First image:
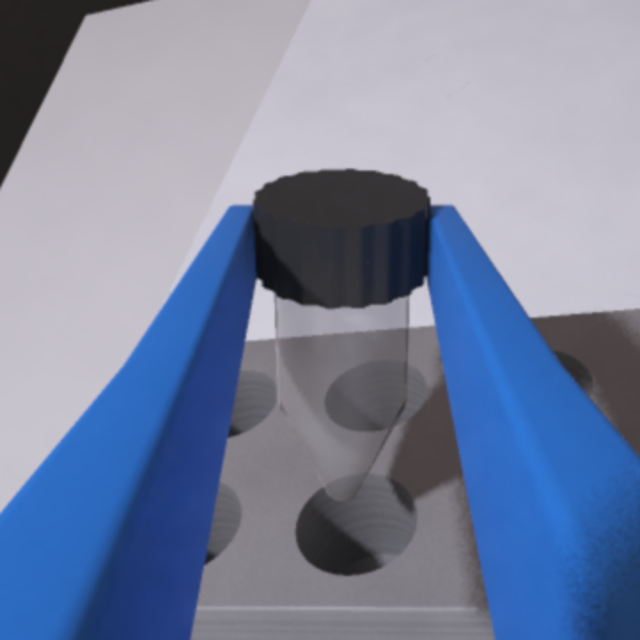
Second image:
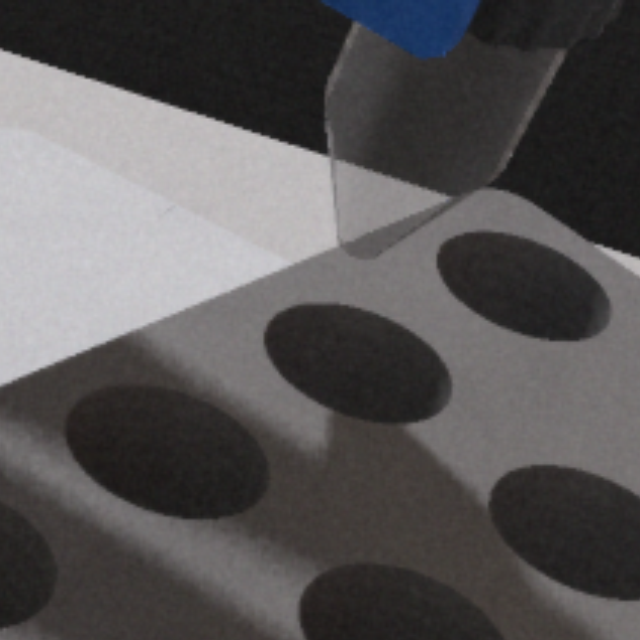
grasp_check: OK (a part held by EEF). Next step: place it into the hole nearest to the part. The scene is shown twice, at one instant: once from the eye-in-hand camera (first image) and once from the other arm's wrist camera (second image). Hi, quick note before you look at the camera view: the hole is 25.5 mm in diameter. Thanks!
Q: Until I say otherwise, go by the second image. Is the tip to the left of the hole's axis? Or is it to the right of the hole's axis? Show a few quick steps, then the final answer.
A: Tip at (359, 242), hole at (358, 362)
Gap along the axis ≈ 15.1 mm
Pushed straight in, it lands at (320, 340)
Its miss has a component of 43.4 px to the left
Scale that way ≈ 7.76 px/mm
Offset = 43.4 / 7.76 = 5.6 mm
So: left
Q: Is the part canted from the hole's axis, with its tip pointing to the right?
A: no
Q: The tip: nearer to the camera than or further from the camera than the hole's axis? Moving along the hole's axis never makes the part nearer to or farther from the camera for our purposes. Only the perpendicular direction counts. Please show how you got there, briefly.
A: The second image: tip at (359, 242), hole at (358, 362)
The first image: tip at (342, 490), hole at (355, 521)
Let g be the gap along the axis, d the offset away from the second image's camera, and s the offset to the right in the second image
s ≈ -5.6 mm
In the second image it looks 13.6 mm out along the axis: 0.85 g + 0.52 d + 0.01 s = 13.6
In the first image it looks -0.8 mm across the axis (right is positive): -0.99 d - 0.12 s = -0.8
Solving: g = 15.2 mm, d = 1.5 mm
So: further
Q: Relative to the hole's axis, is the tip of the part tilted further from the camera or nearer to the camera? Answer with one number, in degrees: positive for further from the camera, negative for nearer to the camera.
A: 14
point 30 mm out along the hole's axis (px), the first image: (323, 411)
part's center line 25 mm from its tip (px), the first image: (342, 376)
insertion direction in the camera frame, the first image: [0.22, 0.86, 0.46]
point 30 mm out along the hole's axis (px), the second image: (441, 160)
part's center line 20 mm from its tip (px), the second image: (415, 126)
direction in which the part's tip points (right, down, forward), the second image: [-0.20, 0.47, 0.86]
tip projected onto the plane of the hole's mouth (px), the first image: (358, 544)
